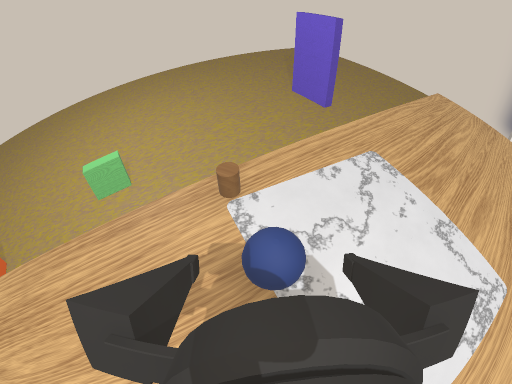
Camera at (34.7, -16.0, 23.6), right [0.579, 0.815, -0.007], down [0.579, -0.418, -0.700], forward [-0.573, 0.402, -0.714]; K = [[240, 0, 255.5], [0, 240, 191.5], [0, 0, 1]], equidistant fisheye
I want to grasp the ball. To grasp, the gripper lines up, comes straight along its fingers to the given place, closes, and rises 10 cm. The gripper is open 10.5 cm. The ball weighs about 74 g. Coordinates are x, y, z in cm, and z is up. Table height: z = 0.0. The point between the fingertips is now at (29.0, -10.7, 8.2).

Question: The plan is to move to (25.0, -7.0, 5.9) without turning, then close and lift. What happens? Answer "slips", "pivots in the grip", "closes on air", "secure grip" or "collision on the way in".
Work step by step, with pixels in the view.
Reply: Open fingertips: (219, 224) and (331, 223)
Their height above the table: 5.9 cm
Way in: clear.
The fingers overlap it by 0.9 cm from their tips.
They meet a corner or a slope.
That's too steep for friction to hold.
Answer: slips
